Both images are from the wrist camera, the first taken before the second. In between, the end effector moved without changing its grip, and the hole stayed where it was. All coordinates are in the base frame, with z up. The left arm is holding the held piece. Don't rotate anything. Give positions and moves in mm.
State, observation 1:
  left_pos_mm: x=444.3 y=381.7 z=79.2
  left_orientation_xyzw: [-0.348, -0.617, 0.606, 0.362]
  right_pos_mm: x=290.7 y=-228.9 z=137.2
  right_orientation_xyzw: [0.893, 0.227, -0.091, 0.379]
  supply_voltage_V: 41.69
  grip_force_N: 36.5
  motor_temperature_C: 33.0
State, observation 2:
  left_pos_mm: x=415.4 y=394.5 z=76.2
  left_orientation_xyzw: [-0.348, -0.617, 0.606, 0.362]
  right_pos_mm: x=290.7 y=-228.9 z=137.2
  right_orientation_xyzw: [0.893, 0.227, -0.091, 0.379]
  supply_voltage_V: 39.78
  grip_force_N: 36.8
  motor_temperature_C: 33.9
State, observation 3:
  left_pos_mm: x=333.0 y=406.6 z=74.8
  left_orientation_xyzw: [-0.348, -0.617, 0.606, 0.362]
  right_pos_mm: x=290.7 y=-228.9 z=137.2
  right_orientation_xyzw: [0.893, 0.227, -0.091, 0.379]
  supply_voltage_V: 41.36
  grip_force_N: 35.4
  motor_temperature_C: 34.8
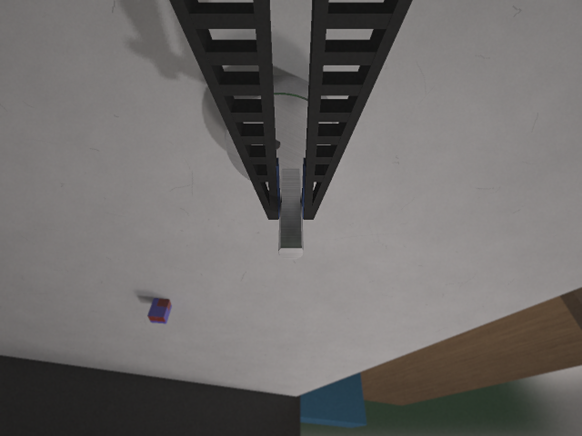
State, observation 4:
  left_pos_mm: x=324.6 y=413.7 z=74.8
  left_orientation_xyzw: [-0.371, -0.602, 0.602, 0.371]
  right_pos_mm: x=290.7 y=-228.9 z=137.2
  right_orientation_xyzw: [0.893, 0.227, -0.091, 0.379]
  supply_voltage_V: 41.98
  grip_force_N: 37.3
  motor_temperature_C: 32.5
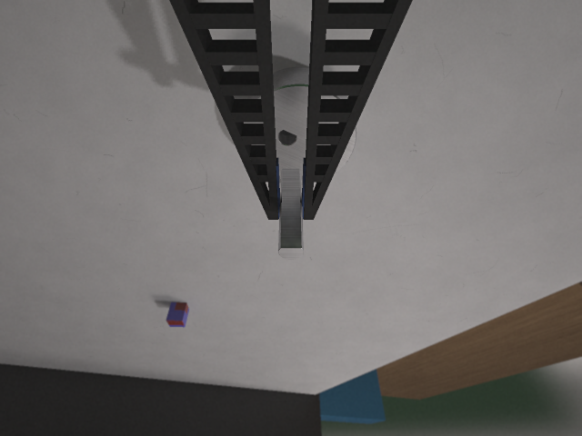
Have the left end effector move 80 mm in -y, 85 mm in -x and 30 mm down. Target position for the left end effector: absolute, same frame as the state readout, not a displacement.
x=239.6 y=333.7 z=44.8

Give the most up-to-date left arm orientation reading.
[-0.371, -0.602, 0.602, 0.371]
